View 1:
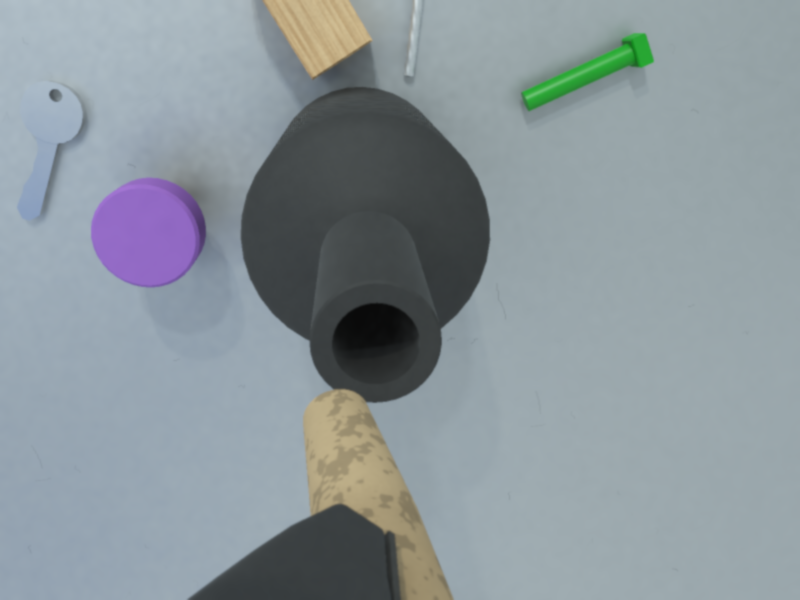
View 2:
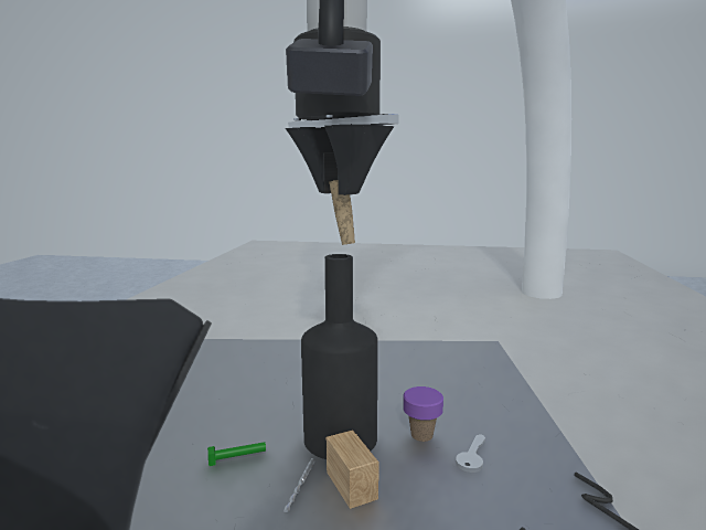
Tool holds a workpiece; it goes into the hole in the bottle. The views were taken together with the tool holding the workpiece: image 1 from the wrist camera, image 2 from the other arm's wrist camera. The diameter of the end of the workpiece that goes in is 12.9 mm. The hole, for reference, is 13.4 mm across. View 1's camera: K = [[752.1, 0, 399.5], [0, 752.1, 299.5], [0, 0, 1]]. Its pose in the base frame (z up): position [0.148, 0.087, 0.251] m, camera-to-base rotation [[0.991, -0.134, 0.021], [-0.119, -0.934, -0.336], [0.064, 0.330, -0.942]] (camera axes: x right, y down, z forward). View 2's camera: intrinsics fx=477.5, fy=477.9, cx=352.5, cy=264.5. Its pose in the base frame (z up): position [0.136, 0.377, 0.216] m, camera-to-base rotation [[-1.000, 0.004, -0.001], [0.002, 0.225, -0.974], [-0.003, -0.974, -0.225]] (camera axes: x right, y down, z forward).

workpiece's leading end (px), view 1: (336, 417)
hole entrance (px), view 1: (376, 344)
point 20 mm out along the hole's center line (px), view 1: (381, 405)
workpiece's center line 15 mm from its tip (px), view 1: (354, 484)
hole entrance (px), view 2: (338, 256)
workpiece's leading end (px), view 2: (348, 243)
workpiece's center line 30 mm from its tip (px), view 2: (342, 202)
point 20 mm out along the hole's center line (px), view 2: (338, 228)
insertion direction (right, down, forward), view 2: [0.00, 0.97, 0.22]
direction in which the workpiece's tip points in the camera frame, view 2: [0.16, 0.98, 0.09]
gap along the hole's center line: 7.8 mm
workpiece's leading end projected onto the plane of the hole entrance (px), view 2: (348, 254)
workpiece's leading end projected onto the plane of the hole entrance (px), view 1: (337, 393)
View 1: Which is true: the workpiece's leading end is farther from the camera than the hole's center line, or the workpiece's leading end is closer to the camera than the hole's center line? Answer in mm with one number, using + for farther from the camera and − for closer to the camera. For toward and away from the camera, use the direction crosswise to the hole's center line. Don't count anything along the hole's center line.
8.1
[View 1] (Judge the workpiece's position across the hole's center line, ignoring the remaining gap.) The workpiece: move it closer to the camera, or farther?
Closer
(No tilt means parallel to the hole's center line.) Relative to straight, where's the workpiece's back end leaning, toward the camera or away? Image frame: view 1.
It's leaning away from the camera.
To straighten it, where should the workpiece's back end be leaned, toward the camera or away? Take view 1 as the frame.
It should be leaned toward the camera.
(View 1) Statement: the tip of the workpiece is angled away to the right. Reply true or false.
false
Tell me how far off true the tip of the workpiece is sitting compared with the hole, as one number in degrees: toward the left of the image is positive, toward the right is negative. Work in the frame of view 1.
10°
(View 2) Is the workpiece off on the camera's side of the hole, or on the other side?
the other side
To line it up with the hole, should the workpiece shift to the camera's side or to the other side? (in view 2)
the camera's side
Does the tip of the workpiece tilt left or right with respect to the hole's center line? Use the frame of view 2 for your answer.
right
